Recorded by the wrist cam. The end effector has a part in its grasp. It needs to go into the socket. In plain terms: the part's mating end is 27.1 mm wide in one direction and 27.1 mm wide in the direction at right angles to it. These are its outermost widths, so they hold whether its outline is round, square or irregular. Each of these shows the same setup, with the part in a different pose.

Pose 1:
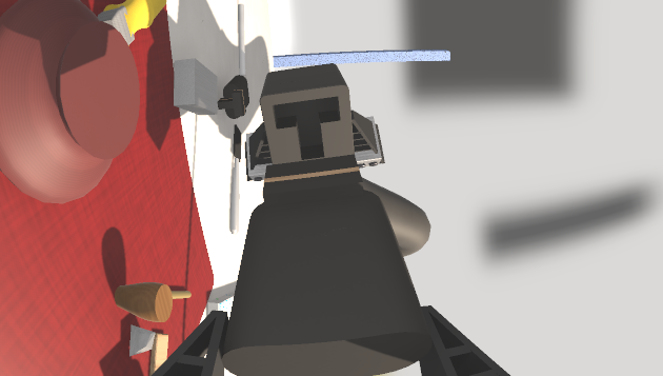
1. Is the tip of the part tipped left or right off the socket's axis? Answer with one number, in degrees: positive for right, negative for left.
0

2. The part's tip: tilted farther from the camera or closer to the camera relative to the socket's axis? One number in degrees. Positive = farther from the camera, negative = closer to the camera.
0

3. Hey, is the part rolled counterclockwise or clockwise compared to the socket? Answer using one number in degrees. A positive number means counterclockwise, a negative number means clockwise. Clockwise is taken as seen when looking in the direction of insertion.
0

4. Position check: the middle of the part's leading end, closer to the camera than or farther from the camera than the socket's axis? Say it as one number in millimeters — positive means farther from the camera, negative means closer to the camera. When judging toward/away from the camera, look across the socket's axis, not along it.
-0.3

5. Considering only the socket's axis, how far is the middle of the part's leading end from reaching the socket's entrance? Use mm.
49.3 mm

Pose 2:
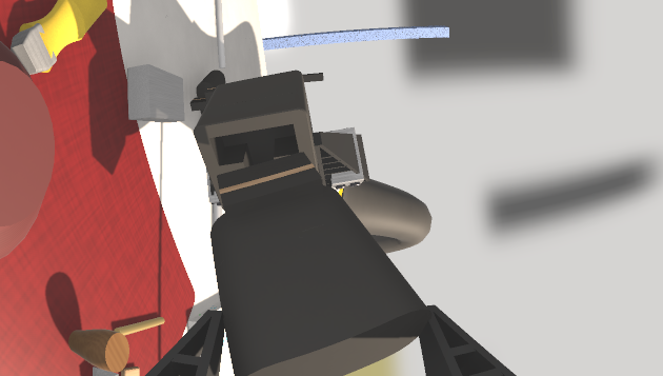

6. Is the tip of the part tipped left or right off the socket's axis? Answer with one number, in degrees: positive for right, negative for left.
-16

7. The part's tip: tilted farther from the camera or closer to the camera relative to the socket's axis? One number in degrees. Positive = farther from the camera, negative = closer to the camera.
5

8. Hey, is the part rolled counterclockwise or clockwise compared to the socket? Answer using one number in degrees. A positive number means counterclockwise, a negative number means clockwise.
-3

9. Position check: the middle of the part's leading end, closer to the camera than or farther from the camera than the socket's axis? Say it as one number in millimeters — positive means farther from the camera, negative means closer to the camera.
0.4

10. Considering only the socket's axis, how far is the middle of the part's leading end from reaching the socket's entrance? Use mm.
15.6 mm

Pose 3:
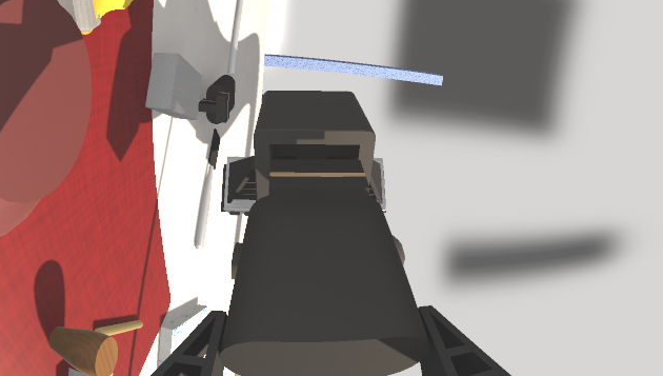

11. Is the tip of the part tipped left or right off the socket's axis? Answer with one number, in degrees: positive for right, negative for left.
0

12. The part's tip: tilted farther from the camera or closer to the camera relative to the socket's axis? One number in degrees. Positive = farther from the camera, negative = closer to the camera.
0

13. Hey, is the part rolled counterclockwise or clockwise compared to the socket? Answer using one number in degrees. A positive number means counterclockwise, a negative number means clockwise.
0

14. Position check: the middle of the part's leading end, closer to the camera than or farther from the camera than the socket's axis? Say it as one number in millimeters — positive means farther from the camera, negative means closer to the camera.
-0.1

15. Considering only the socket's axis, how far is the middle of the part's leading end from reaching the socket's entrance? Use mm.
6.8 mm

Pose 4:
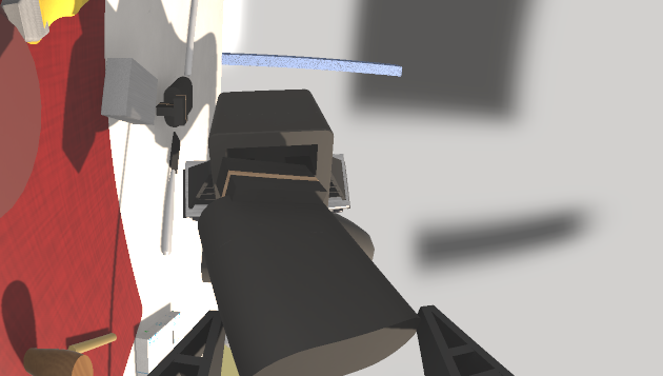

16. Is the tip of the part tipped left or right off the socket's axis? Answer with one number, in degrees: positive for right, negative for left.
-16

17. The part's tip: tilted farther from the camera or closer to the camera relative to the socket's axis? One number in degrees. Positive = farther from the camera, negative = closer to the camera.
-2

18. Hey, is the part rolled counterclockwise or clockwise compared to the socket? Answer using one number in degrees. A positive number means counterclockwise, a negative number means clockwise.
-18

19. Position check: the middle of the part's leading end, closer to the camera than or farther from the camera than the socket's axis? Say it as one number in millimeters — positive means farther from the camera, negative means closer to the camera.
-1.3

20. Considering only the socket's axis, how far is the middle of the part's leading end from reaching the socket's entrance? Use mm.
7.1 mm

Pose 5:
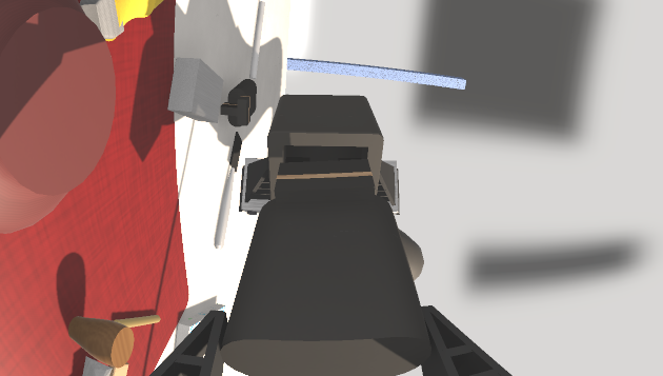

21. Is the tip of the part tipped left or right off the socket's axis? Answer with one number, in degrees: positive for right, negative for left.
0

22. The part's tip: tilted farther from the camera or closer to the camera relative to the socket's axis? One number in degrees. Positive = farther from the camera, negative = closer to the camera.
0

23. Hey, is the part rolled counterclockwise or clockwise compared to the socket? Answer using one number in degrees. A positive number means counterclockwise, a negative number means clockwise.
4

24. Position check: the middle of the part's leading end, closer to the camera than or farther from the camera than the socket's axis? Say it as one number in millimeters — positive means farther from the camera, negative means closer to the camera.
-2.5

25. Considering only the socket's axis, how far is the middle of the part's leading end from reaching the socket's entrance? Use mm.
11.2 mm

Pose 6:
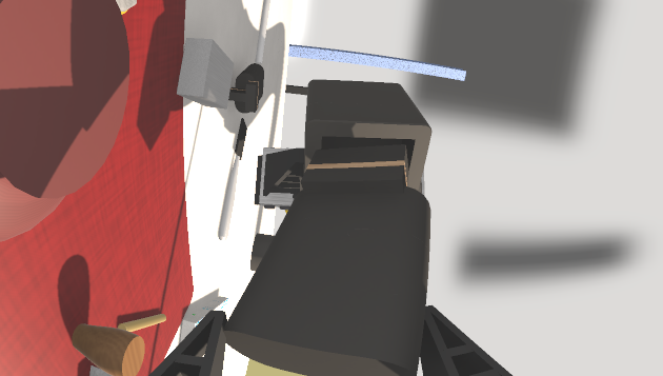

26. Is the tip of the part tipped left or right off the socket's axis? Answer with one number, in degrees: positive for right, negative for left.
17

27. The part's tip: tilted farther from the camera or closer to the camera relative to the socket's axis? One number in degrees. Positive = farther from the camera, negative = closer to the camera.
-2

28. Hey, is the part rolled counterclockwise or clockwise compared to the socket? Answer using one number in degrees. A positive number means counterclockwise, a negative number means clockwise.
16

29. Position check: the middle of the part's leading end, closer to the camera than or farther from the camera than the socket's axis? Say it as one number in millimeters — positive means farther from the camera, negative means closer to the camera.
-1.8

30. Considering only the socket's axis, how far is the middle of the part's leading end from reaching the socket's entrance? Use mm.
4.5 mm

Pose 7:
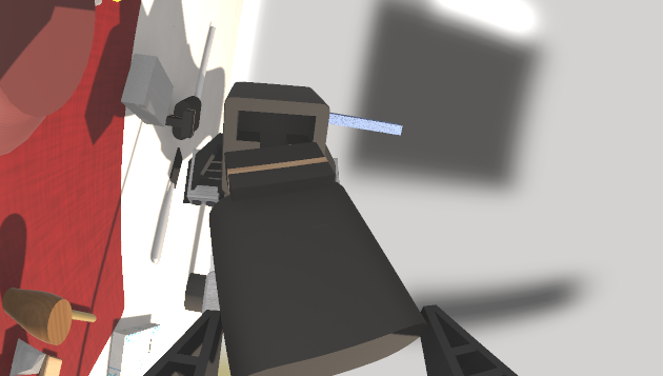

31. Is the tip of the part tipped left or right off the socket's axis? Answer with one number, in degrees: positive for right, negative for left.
-9

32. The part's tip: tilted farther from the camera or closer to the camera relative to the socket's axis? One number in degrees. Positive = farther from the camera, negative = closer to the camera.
-17

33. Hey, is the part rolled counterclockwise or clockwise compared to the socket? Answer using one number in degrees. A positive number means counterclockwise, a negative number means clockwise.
6

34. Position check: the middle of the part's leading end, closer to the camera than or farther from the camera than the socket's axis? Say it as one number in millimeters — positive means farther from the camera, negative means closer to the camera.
0.2

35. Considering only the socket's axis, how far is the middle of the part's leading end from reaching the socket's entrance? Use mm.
26.6 mm

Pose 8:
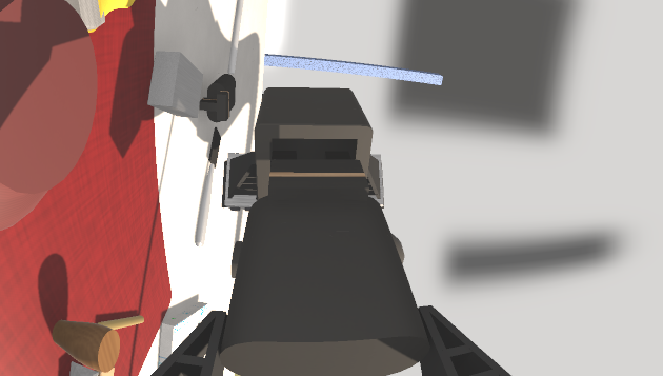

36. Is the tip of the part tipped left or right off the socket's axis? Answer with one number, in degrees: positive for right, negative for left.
0

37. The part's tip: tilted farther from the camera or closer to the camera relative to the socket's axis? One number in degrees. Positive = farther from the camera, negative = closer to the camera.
0

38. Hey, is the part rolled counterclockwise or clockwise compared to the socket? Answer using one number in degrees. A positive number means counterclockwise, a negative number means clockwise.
0

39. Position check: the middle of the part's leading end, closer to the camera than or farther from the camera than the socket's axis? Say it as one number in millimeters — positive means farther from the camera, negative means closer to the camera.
0.0

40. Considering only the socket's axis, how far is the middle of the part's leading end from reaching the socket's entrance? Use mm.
10.6 mm
